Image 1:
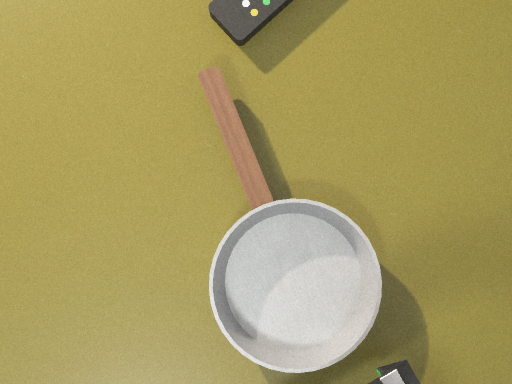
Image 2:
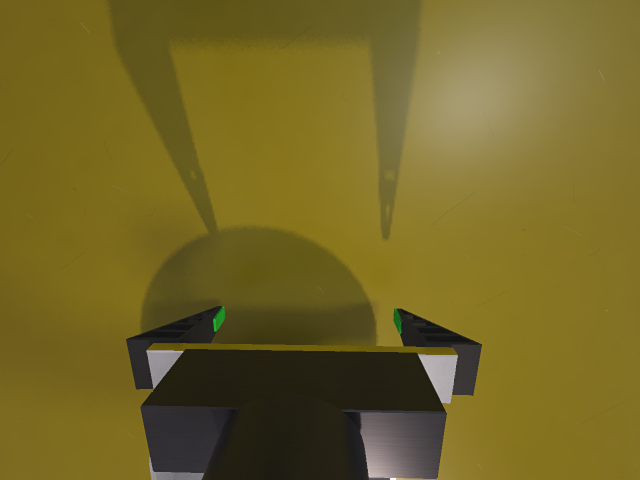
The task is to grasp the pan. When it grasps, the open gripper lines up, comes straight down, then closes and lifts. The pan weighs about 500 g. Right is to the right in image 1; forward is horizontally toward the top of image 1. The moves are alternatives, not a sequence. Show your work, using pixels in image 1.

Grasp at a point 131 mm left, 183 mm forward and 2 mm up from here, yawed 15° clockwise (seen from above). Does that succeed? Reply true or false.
Open fingertips: [138, 215] and [241, 188]
Their height above the table: 21 mm
Way in: a finger hits the pan at [241, 184].
Answer: false

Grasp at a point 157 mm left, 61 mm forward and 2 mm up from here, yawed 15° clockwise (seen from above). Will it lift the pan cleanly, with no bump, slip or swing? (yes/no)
Open fingertips: [109, 347] and [214, 319]
Their height above the table: 21 mm
Way in: a finger hits the pan at [216, 316].
Answer: no
